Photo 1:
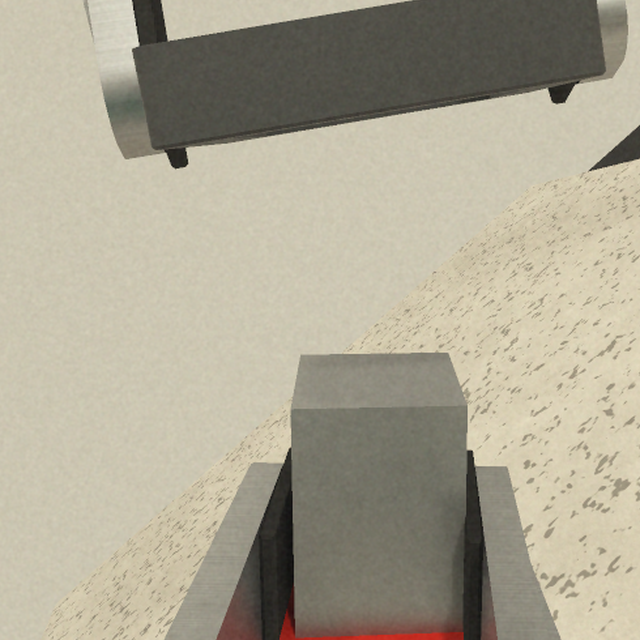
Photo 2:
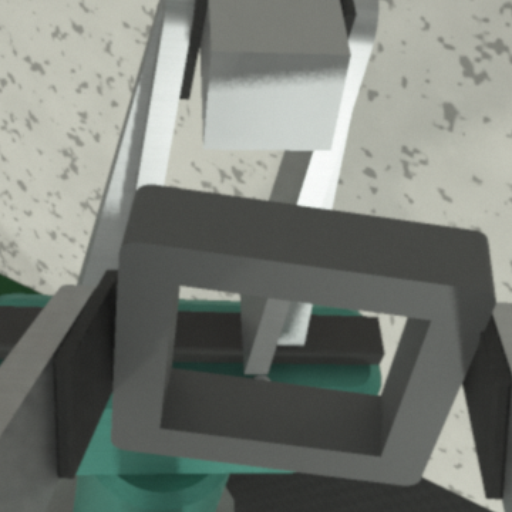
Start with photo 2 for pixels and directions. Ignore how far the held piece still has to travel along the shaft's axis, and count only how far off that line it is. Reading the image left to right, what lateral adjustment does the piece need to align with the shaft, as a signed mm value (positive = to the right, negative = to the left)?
+1.0 mm
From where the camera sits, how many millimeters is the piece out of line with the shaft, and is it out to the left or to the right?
1.0 mm, to the left
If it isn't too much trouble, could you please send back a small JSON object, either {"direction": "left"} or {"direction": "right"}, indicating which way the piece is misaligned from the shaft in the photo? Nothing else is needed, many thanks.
{"direction": "left"}
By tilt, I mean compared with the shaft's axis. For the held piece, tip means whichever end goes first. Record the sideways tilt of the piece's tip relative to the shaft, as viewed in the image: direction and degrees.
Right, 9°
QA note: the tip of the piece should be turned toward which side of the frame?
Left
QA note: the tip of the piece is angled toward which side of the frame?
Right
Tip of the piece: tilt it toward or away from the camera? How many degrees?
Toward, 5°
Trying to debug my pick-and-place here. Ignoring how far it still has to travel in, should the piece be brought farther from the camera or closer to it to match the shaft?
Closer
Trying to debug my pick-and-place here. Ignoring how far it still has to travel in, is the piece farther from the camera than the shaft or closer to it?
Farther
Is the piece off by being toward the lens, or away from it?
Away from the lens, 6.0 mm.
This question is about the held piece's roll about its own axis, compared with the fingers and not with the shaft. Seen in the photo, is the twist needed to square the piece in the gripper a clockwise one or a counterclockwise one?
It's a counterclockwise twist.
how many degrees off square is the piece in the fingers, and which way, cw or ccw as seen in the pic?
8° cw
